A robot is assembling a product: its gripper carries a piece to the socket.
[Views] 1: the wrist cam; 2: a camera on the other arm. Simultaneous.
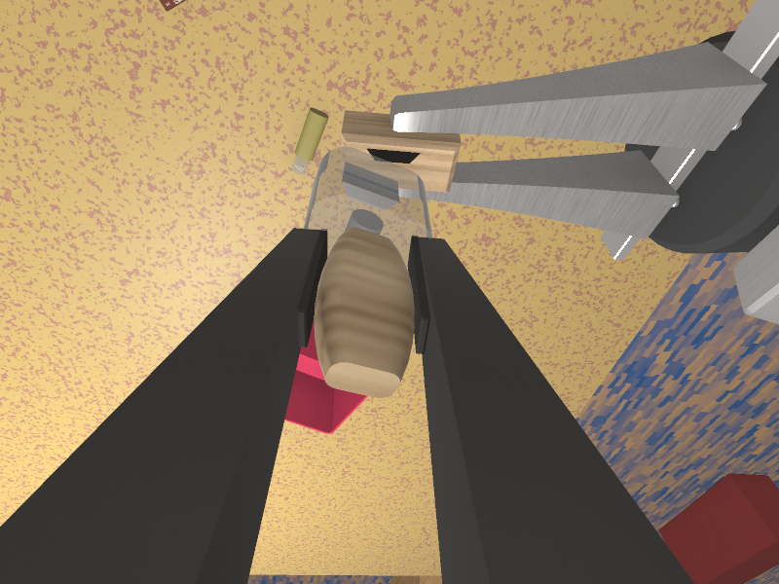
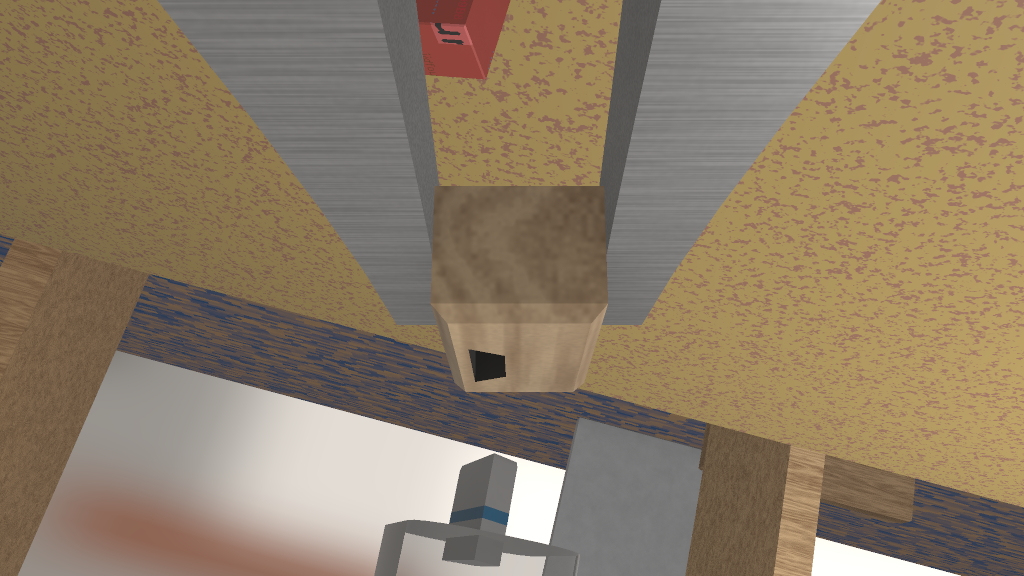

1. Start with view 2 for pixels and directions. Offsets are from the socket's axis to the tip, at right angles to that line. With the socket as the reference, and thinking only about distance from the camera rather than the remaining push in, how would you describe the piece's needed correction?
Closer to the camera

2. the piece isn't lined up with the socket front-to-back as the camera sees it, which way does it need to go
forward, toward the camera

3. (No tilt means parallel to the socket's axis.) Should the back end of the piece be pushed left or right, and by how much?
Right, 10.3°
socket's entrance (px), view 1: [393, 156]
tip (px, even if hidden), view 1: [369, 177]
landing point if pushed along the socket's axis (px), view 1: [371, 155]
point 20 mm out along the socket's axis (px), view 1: [392, 195]
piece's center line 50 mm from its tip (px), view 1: [366, 281]

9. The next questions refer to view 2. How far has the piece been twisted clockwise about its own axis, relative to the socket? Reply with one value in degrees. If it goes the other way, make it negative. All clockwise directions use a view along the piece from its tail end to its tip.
+18.0

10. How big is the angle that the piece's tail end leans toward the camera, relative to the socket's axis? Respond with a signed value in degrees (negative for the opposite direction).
+1.0

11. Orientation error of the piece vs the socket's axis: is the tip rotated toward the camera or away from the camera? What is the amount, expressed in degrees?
away, 1.0°
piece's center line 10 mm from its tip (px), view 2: [476, 538]
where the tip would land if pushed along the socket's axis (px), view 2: [492, 379]
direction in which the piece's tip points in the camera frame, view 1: [-0.02, -0.65, 0.76]
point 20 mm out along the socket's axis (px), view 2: [486, 523]
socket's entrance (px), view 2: [488, 366]
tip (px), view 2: [491, 463]
